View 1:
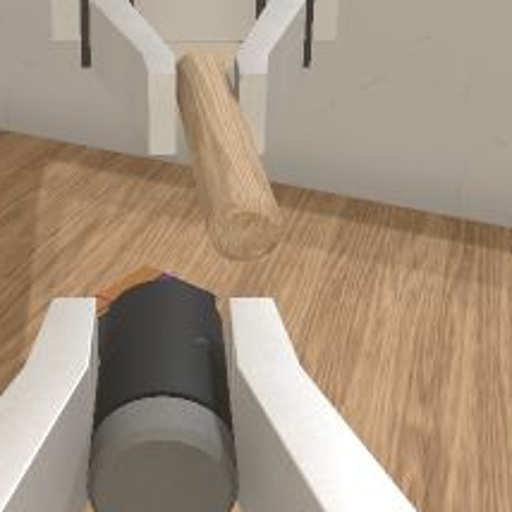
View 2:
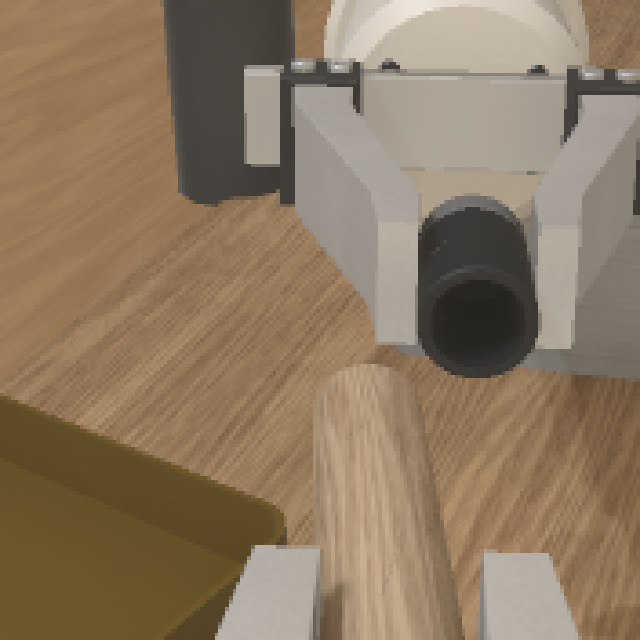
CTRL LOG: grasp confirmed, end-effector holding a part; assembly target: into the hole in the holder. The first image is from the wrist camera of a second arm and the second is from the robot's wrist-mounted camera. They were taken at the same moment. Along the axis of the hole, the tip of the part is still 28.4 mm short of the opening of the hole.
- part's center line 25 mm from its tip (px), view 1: (228, 170)
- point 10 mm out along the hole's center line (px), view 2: (480, 353)
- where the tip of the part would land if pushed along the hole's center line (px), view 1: (263, 326)
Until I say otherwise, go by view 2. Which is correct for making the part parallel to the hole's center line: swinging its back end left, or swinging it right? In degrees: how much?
5° left
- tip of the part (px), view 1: (247, 235)
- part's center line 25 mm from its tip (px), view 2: (375, 500)
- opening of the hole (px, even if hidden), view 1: (162, 329)
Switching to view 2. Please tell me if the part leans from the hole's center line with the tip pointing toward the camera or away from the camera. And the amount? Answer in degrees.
3° away
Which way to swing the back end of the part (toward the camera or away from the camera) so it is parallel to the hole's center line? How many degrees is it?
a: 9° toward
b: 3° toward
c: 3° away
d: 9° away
c
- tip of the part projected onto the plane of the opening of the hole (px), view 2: (373, 318)
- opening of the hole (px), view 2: (478, 324)
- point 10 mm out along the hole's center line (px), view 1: (162, 293)
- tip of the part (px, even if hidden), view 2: (366, 407)
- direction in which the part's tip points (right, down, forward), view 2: [-0.09, -0.29, 0.95]
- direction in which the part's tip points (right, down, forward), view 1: [0.08, 0.40, -0.91]
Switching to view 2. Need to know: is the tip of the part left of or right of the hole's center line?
left
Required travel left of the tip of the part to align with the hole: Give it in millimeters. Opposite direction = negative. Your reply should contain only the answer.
-16.5
